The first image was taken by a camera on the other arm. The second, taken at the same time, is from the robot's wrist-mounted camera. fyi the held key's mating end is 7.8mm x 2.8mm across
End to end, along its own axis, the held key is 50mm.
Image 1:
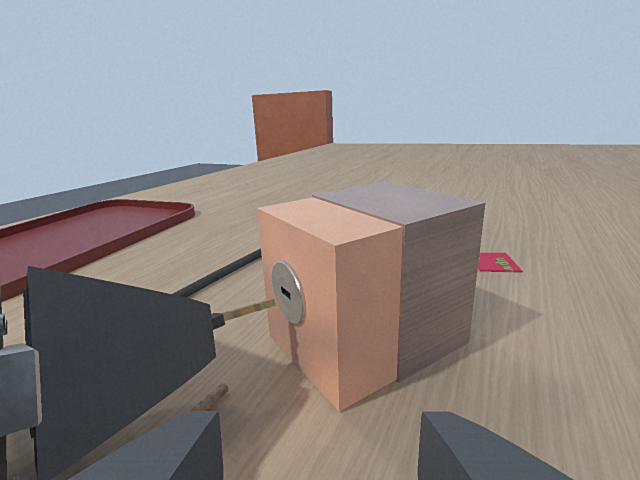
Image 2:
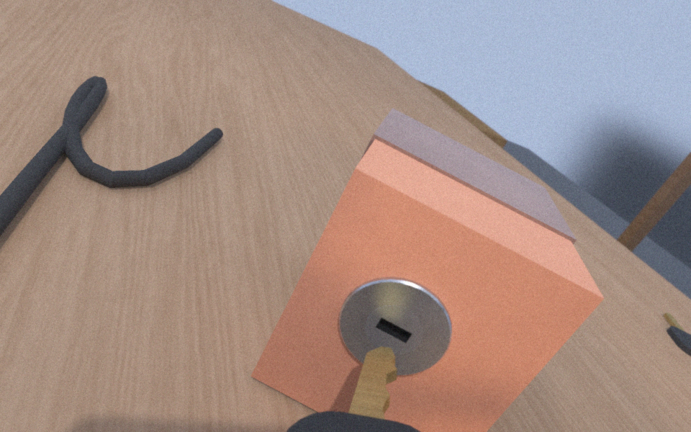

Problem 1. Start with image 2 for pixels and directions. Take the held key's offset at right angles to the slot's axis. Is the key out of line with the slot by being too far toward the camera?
No
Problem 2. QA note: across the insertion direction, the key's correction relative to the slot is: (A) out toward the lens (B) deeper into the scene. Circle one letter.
A
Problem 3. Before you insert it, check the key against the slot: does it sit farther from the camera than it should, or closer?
Farther
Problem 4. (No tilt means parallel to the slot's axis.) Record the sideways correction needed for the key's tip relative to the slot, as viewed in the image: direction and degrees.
Left, 2°
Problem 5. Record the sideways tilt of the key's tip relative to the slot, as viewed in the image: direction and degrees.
Right, 2°
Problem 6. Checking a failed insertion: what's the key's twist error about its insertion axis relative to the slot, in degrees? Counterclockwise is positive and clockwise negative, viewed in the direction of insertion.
25°
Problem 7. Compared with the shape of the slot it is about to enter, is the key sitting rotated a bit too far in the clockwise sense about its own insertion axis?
No
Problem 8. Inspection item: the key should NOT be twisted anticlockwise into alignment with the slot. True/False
True
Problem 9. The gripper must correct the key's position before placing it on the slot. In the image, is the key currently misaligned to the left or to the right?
To the left
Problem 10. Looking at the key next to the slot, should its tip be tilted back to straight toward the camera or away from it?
Its tip should be tilted back toward the camera.
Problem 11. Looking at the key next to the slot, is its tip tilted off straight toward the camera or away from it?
Its tip is tilted off away from the camera.
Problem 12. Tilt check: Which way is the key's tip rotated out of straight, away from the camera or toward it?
The tip is rotated 2° away from the camera.
